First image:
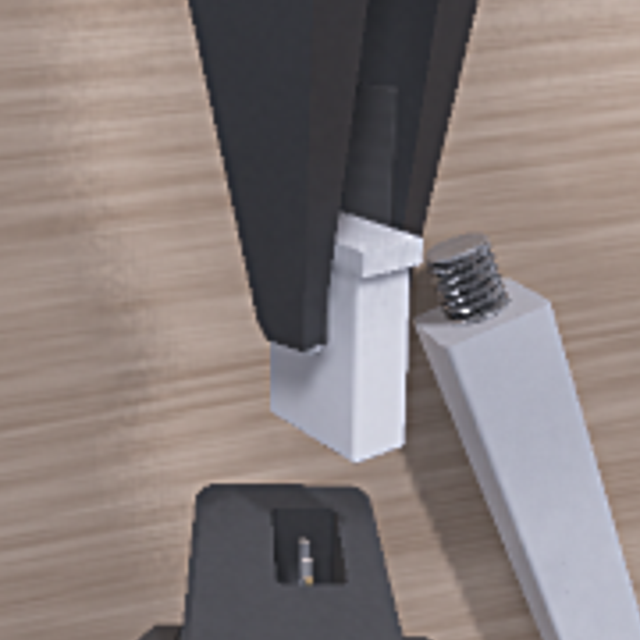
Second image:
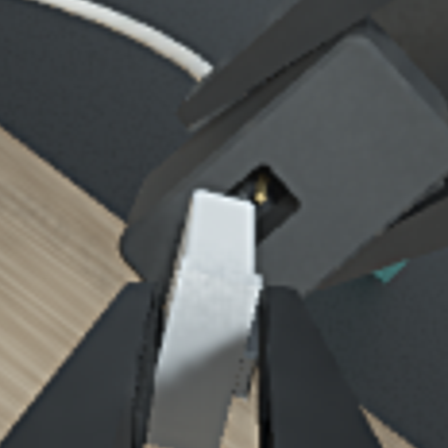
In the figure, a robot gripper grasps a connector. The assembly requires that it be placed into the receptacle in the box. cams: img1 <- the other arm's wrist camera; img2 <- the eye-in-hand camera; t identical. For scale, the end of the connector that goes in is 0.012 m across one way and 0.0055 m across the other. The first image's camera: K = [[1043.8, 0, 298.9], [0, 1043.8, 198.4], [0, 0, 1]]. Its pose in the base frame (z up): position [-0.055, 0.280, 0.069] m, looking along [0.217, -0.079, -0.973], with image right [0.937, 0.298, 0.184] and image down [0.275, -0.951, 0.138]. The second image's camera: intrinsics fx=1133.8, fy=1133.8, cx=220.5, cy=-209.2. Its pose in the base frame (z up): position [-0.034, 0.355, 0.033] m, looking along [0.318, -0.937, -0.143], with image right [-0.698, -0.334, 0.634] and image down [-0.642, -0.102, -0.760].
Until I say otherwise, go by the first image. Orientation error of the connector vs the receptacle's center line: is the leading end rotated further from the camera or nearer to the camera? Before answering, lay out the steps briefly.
If it were straight, the connector would be seen about 66° from end-on
It's seen about 63° from end-on
Its rear end leans 66 - 63 = 3° nearer to the camera, so its leading end points further from the camera
=> further
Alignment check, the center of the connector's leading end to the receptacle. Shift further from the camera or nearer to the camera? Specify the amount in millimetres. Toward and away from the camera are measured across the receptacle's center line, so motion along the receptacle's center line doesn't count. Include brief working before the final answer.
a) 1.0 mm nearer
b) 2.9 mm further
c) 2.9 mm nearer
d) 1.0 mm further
The first image: leading end at (334, 429), receptacle at (307, 544)
The second image: leading end at (208, 259), receptacle at (237, 223)
Let g be the gap along the axis, d the offset away from the first image's camera, and s the offset to the right in the first image
s ≈ 1.8 mm
In the first image it looks 9.4 mm out along the axis: 0.87 g + 0.5 d - 0.01 s = 9.4
In the second image it looks -2.0 mm across the axis (right is positive): -0.69 d - 0.73 s = -2.0
Solving: g = 10.3 mm, d = 1.0 mm
=> a
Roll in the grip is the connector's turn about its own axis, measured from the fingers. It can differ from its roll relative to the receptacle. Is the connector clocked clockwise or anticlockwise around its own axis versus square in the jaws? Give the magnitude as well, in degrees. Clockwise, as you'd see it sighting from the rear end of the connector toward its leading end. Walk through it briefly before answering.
Across its leading end, its midline runs from (308, 437) to (359, 420)
Square in the fingers, that would run from (313, 440) to (354, 418)
So it's rolled about 12° clockwise
=> clockwise, 12 degrees
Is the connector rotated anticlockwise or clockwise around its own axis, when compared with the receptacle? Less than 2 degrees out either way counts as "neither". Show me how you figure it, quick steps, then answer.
Across its leading end, its midline runs from (308, 437) to (359, 420)
Matched to the receptacle, that would run from (302, 429) to (366, 428)
So it's rolled about 34° anticlockwise
=> anticlockwise
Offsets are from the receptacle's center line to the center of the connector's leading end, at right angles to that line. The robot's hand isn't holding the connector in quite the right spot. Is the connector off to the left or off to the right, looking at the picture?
It's off to the right.
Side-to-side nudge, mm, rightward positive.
-1.8 mm
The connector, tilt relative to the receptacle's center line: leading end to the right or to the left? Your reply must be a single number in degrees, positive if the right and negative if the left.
2
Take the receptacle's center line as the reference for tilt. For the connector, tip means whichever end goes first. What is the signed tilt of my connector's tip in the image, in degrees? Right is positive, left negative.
2°
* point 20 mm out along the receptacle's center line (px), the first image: (319, 322)
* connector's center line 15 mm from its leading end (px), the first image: (337, 260)
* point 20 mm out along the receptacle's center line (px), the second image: (220, 321)
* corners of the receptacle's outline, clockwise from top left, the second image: (171, 240), (263, 160), (303, 205), (211, 285)
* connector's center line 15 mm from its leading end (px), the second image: (200, 345)
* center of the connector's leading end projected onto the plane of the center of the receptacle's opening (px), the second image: (218, 214)
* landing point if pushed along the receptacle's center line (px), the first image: (328, 539)
